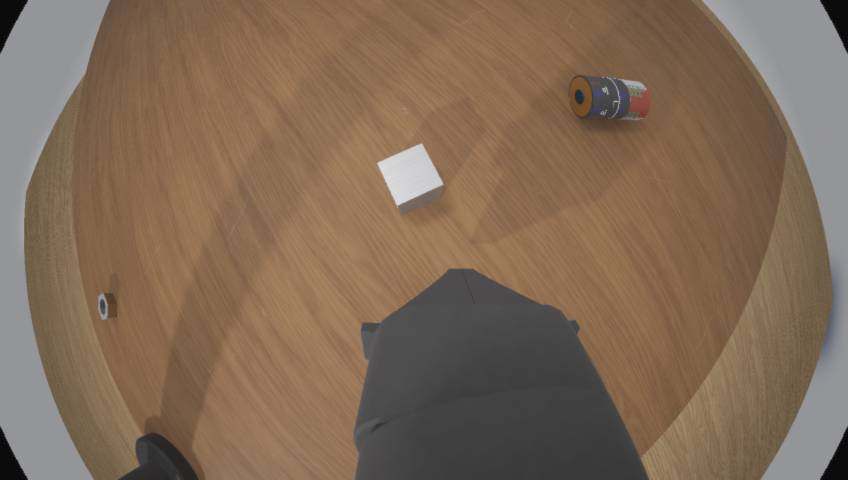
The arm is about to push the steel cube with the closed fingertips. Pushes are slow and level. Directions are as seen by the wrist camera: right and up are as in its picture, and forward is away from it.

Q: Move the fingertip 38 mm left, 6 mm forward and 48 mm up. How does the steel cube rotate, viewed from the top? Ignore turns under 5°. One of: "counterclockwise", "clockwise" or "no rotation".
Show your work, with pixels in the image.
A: The push goes from [460, 272] to [393, 187].
In the image, it goes mostly up.
The center of mass is at [411, 181].
The push's line passes left of the center of mass.
Pushing up, left of the center of mass, turns it clockwise.
Answer: clockwise

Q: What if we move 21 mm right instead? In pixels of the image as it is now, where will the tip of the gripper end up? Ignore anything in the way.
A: [497, 271]

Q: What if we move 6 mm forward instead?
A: [459, 271]
